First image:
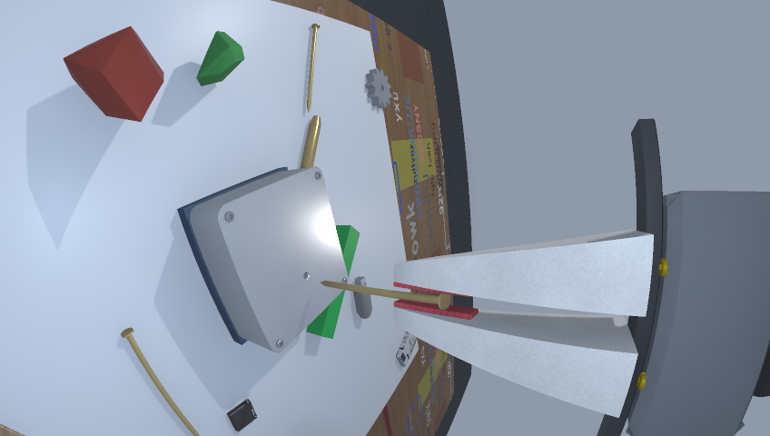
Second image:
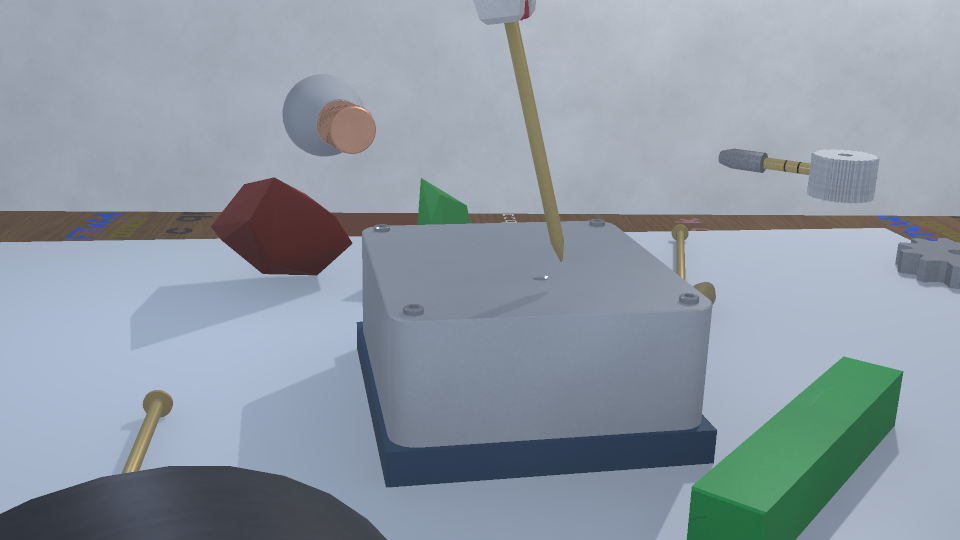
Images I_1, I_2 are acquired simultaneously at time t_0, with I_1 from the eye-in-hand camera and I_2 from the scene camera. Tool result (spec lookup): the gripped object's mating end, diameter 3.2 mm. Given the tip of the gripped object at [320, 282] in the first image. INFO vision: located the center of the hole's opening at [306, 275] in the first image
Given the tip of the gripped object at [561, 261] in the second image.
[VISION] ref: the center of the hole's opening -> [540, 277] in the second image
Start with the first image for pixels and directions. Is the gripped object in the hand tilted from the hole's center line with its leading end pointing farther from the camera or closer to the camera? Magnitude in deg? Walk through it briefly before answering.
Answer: If it were straight, the gripped object would be seen about 51° from end-on
It's seen about 35° from end-on
Its back end leans 51 - 35 = 16° closer to the camera, so its leading end points farther from the camera
=> farther, 16°

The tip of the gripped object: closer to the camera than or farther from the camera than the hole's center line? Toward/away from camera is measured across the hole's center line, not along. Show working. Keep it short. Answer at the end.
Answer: The first image: leading end at [320, 282], hole at [306, 275]
The second image: leading end at [561, 261], hole at [540, 277]
Let g be the gap along the axis, d the offset away from the first image's camera, and s the offset downward in the first image
s ≈ 2.3 mm
In the first image it looks 8.1 mm out along the axis: 0.74 g + 0.67 d - 0.01 s = 8.1
In the second image it looks 3.9 mm out along the axis: 0.95 g - 0.11 d - 0.28 s = 3.9
Solving: g = 5.5 mm, d = 6.1 mm
=> farther
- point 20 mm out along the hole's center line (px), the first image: [335, 280]
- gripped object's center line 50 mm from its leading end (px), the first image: [389, 293]
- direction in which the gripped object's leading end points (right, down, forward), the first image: [-0.73, 0.06, 0.68]
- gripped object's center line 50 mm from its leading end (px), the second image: [516, 45]
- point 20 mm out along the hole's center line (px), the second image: [543, 195]
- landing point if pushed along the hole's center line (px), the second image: [560, 284]
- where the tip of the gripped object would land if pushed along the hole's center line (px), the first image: [313, 281]

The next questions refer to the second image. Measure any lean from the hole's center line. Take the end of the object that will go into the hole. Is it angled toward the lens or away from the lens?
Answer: Toward the lens

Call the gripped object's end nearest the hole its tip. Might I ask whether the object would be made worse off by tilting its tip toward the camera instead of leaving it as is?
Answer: Yes
